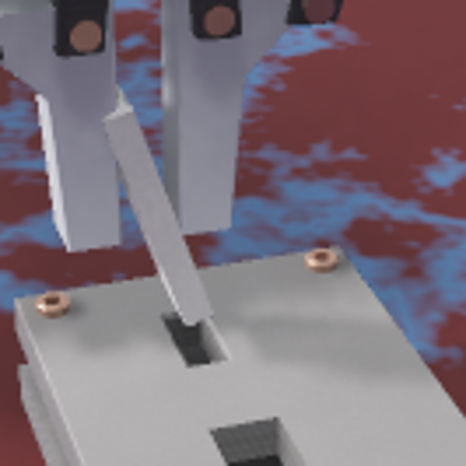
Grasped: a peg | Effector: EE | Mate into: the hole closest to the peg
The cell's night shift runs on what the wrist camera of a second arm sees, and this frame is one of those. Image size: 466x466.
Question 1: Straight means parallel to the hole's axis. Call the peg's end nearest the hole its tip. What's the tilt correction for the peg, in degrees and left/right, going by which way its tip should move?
17° left

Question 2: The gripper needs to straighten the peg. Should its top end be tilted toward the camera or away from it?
away

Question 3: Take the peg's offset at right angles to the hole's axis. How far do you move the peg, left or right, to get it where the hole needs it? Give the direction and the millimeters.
1.0 mm right

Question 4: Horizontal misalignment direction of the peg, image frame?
left

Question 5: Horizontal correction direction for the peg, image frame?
right
